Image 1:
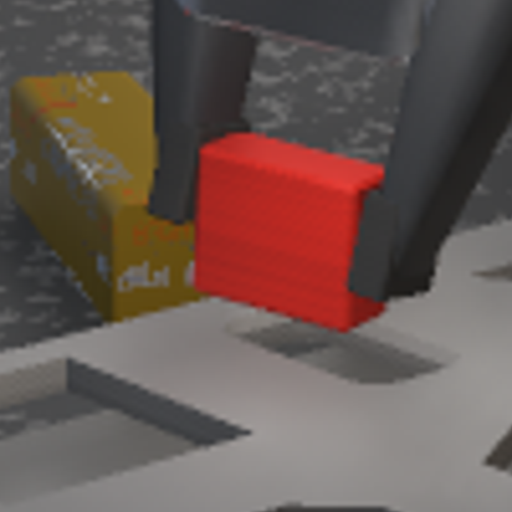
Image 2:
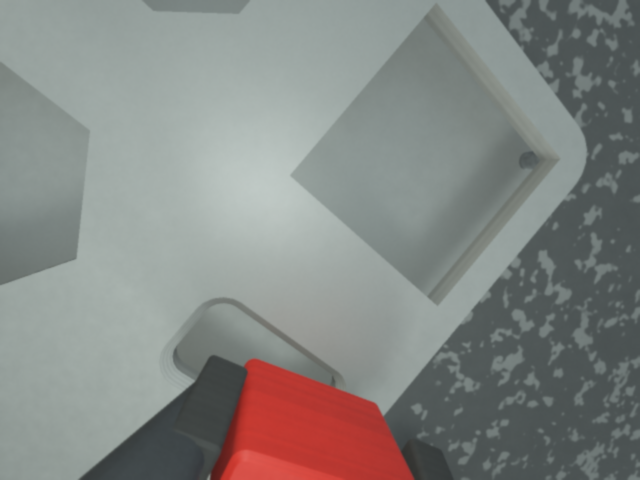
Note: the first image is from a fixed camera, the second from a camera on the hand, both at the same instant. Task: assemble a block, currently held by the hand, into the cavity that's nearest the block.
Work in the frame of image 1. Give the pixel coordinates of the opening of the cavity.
[340, 342]
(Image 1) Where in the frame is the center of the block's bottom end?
[288, 303]
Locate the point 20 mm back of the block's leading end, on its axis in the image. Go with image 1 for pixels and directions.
[294, 184]
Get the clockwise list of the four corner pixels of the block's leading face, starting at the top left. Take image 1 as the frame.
[194, 291], [234, 274], [382, 315], [343, 333]
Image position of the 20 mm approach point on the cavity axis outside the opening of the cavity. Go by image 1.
[341, 222]
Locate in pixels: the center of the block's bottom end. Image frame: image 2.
[304, 405]
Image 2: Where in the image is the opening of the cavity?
[259, 378]
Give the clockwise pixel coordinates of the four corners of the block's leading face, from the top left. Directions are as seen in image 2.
[251, 358], [375, 404], [352, 448], [228, 406]
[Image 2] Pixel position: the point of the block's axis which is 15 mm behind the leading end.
[313, 465]
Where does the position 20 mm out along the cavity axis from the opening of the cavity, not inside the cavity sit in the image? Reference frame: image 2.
[260, 453]
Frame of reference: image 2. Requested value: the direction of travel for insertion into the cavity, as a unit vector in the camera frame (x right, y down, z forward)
[-0.20, -0.15, 0.97]
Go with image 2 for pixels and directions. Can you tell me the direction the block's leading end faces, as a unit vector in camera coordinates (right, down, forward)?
[-0.15, -0.13, 0.98]
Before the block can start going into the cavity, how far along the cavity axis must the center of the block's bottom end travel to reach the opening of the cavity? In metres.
0.0047 m
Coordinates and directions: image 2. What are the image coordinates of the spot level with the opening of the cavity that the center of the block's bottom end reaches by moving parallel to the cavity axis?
[301, 391]
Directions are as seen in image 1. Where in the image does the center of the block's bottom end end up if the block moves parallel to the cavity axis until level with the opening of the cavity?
[288, 331]
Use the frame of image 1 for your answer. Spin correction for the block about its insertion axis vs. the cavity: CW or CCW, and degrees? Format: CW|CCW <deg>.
CW 15
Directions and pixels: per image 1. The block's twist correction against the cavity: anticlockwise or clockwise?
The twist correction is clockwise.
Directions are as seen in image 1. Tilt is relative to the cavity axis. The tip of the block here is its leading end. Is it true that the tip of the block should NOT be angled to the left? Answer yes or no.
yes
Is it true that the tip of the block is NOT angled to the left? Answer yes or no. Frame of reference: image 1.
no
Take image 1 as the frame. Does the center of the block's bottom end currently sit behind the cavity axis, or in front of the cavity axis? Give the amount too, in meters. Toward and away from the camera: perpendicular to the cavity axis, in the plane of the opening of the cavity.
behind, 0.0057 m
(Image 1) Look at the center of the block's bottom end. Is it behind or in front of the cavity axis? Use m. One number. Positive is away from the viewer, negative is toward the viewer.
0.0057
